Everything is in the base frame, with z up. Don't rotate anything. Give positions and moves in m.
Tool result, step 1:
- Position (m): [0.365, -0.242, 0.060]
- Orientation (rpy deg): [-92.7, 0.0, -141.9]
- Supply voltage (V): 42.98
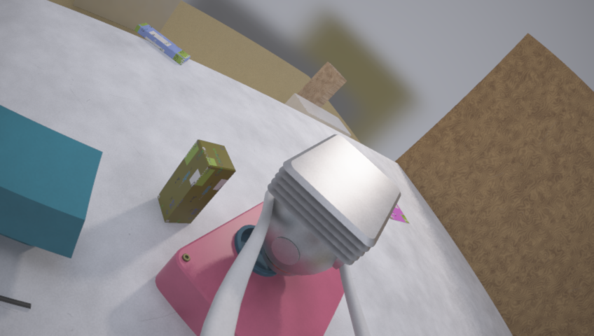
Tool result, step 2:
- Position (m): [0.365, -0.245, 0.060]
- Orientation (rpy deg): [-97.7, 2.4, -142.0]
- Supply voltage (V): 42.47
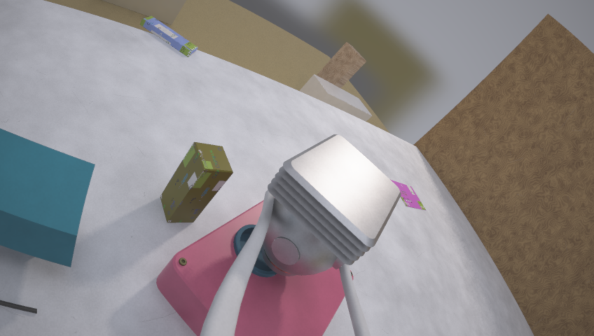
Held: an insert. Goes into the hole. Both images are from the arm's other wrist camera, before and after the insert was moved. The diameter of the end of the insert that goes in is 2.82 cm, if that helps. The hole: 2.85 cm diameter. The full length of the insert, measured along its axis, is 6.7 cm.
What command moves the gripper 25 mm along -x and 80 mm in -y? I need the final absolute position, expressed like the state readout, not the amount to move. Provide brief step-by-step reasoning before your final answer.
Now at [0.365, -0.245, 0.060]
Move by [-0.025, -0.080, 0.000]
x: 0.365 - 0.025 = 0.340
y: -0.245 - 0.080 = -0.325
z: 0.060 + 0.000 = 0.060
So: [0.340, -0.325, 0.060]
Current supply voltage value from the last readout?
42.47 V
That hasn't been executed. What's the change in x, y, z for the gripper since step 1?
[0.000, -0.003, 0.000]
